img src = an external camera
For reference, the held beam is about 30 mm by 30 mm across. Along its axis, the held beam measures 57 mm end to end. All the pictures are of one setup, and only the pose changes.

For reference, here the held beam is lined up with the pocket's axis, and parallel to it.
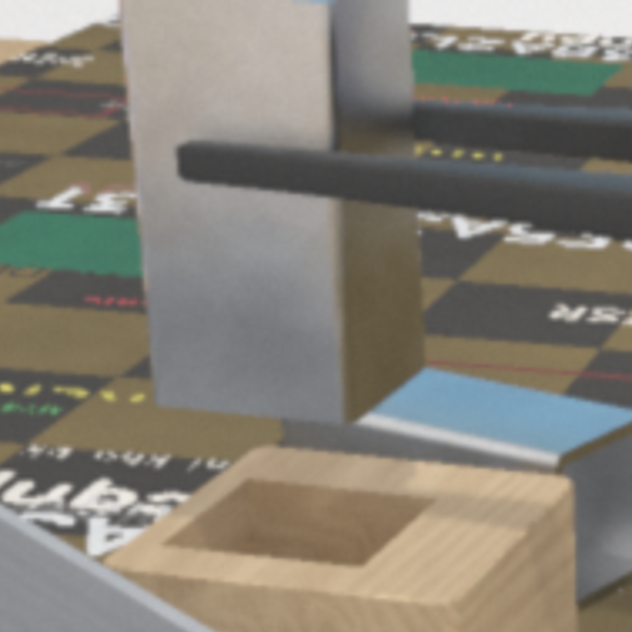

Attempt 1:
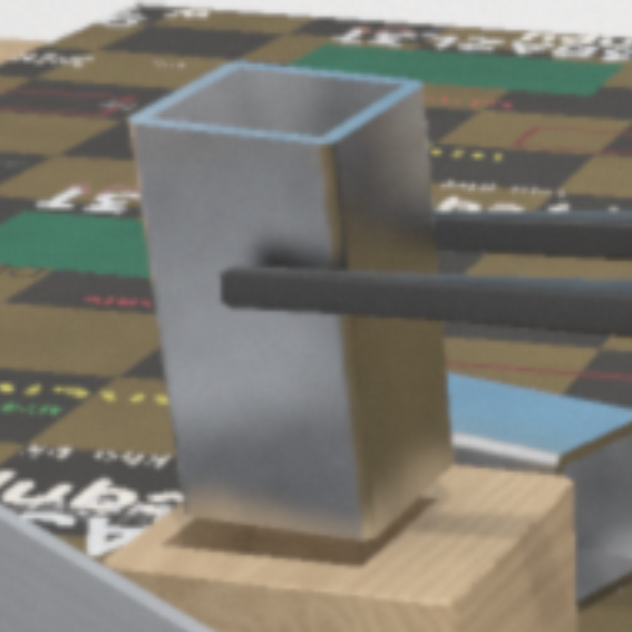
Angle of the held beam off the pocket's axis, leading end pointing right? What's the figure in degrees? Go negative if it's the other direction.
2
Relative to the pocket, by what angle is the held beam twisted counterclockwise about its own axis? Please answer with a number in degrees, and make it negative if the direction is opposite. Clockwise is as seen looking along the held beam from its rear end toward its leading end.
-4
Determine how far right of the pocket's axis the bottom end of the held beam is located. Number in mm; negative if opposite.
3.1
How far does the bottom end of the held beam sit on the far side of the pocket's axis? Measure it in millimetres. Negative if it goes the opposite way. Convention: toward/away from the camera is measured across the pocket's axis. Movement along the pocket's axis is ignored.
-1.1
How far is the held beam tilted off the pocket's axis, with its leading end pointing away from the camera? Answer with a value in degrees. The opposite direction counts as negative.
5
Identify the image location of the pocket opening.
[302, 521]
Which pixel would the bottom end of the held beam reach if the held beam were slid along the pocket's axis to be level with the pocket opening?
[324, 523]

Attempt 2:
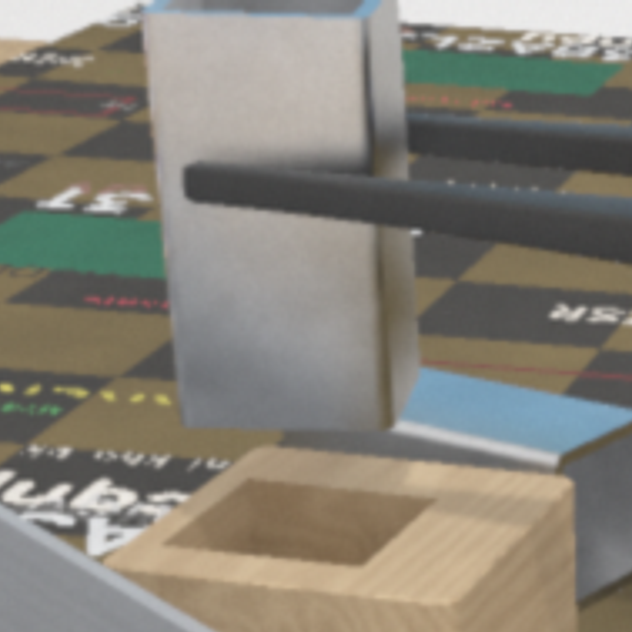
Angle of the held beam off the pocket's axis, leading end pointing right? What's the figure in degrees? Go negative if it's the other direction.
1
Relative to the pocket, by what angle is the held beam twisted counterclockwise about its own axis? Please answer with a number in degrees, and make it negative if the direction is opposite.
13
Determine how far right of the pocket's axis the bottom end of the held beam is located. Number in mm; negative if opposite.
1.4
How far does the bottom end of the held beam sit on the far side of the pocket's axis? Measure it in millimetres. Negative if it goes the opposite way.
4.5
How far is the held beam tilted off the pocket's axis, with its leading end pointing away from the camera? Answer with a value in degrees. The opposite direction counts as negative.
-1
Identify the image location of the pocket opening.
[302, 521]
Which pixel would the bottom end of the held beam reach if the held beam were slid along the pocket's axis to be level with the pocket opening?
[311, 510]

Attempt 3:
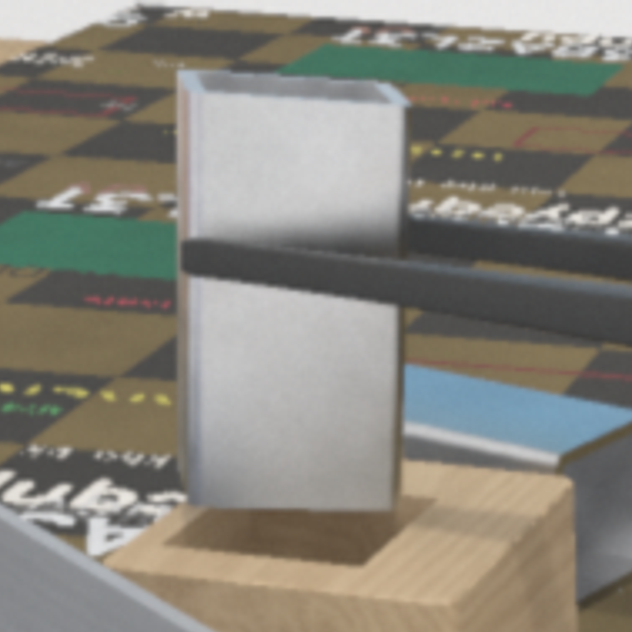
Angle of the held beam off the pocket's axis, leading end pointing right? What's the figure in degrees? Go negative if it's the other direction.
-4
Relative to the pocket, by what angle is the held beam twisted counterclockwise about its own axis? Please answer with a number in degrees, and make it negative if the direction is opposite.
28
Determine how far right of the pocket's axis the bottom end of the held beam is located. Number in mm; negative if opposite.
-1.7
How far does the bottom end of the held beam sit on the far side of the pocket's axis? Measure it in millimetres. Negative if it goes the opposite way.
3.3
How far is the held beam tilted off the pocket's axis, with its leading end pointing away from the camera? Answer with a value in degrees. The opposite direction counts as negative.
-6
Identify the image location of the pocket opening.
[302, 521]
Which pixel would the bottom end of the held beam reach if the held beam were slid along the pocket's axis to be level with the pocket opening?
[290, 514]

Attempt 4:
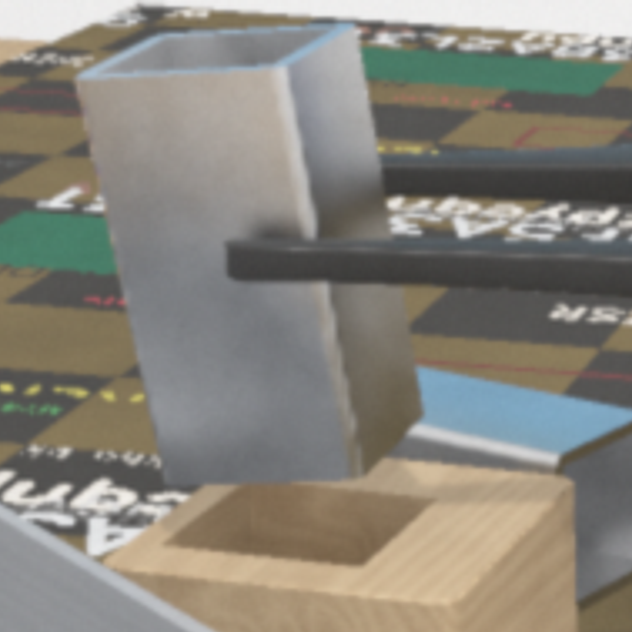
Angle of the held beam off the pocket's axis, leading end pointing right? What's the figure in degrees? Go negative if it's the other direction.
7
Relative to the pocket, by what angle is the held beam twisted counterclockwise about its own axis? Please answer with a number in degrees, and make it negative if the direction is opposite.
3
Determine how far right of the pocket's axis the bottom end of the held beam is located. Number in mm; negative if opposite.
0.0
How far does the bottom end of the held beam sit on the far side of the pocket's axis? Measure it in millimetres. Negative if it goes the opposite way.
0.0
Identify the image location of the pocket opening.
[302, 521]
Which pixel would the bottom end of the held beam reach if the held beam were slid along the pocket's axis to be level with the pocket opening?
[302, 521]

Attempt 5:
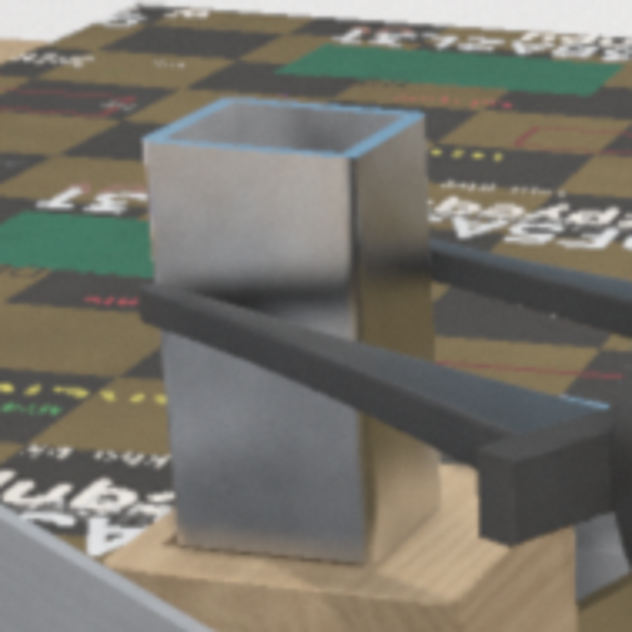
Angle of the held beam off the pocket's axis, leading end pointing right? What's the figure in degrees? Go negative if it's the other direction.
0
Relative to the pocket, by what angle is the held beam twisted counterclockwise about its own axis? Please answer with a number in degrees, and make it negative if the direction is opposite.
2
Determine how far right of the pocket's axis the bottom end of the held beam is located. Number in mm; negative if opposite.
1.5
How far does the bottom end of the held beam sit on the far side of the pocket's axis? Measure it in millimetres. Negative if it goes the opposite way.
-3.5
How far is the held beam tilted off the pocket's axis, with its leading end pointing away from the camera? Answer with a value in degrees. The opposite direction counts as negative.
0
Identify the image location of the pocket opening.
[302, 521]
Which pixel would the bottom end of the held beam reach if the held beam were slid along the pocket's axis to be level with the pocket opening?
[313, 529]

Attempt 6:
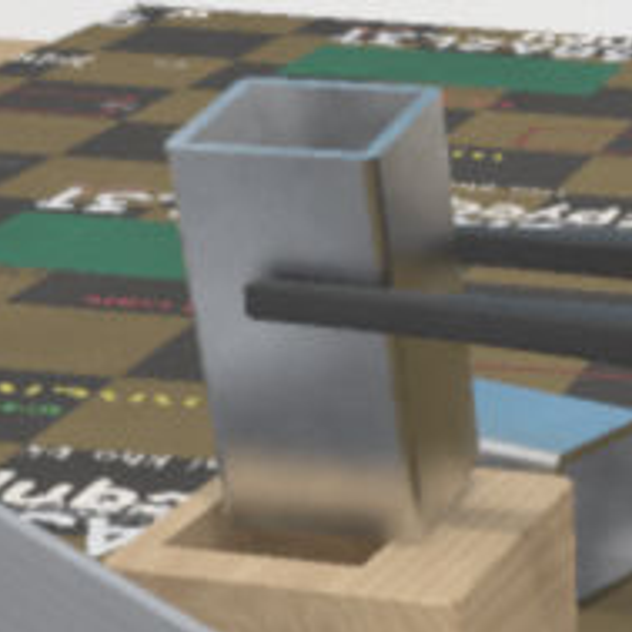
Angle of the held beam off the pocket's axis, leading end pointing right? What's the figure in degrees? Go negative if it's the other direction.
4
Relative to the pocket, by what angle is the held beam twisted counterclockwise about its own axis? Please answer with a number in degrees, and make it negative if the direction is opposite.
2
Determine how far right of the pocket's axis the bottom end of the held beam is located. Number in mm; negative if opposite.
8.2
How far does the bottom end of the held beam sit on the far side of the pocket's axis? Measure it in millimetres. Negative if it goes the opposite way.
5.4
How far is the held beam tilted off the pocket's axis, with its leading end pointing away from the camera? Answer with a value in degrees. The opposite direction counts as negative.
6
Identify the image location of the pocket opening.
[302, 521]
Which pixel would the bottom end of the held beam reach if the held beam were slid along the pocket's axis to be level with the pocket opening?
[358, 507]

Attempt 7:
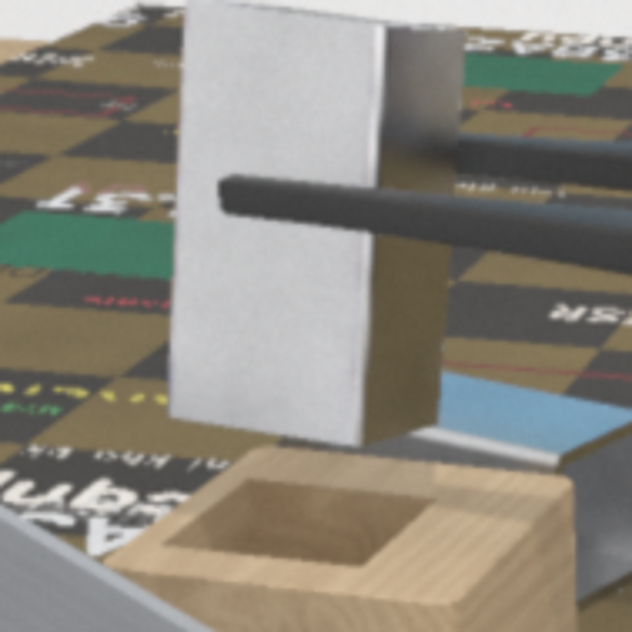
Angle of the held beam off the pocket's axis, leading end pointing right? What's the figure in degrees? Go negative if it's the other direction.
-7
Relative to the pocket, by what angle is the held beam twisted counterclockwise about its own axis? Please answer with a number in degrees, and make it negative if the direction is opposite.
-2
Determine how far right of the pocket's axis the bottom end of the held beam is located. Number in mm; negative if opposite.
1.5
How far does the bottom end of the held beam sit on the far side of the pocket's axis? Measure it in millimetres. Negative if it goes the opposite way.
1.3
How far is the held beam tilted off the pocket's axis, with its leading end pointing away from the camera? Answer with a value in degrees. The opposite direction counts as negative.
-9
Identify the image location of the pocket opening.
[302, 521]
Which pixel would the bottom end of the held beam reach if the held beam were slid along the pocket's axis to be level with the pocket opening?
[312, 517]
